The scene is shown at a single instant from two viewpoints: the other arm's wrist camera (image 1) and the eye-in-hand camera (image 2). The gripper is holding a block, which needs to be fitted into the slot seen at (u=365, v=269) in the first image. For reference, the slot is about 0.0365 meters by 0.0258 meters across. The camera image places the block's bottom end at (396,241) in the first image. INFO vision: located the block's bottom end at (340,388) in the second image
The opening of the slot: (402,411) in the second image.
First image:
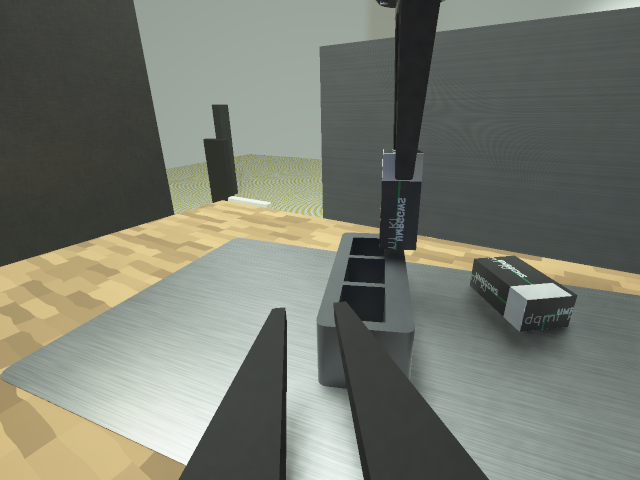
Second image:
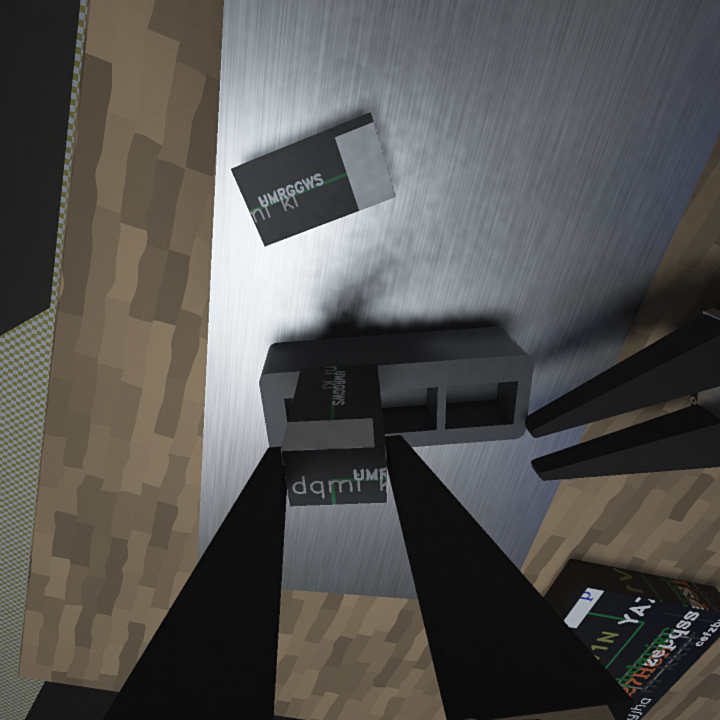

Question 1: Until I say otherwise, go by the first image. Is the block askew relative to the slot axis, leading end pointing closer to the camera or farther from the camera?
closer
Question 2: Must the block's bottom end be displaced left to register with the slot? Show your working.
Leading end at (396,241), slot at (365,269)
Gap along the axis ≈ 9.2 mm
Pushed straight in, it lands at (395,252)
Its miss has a component of 29.2 px right
Scale that way ≈ 1.44 px/mm
Offset = 29.2 / 1.44 = 20.3 mm
=> yes
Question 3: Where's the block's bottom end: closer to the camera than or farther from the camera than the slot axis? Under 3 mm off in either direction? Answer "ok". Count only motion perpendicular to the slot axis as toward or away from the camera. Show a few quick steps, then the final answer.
The first image: leading end at (396,241), slot at (365,269)
The second image: leading end at (340,388), slot at (402,411)
Let g be the gap along the axis, d the offset away from the first image's camera, and s the offset to the right in the first image
s ≈ 20.4 mm
In the first image it looks 21.5 mm out along the axis: 0.9 g + 0.44 d - 0.02 s = 21.5
In the second image it looks -24.7 mm across the axis (right is positive): -0.97 d + 0.25 s = -24.7
Solving: g = 9.3 mm, d = 30.7 mm
=> farther
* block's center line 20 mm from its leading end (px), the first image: (398,214)
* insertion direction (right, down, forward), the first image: [0.02, 0.92, 0.38]
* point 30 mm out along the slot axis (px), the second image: (412,446)
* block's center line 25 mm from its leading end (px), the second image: (339,417)
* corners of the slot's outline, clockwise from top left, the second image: (365,392), (437,387), (436,430), (367,435)
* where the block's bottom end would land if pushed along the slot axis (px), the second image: (340,380)
